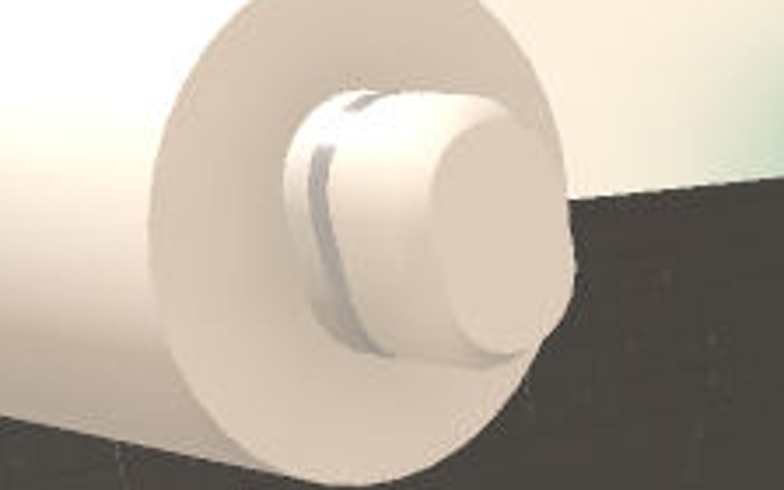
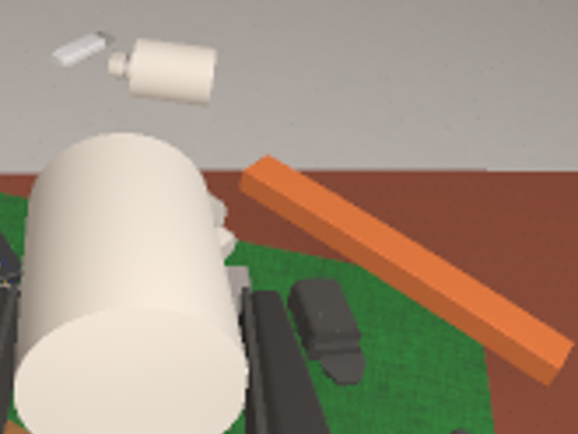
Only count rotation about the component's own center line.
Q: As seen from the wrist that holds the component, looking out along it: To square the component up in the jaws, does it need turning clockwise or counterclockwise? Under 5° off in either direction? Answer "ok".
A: counterclockwise
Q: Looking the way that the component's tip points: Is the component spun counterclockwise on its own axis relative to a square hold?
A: no
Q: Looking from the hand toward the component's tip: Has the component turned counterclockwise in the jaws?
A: no
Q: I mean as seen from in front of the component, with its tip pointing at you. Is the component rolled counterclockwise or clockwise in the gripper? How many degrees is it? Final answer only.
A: counterclockwise, 20°
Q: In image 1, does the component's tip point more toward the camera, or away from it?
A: toward
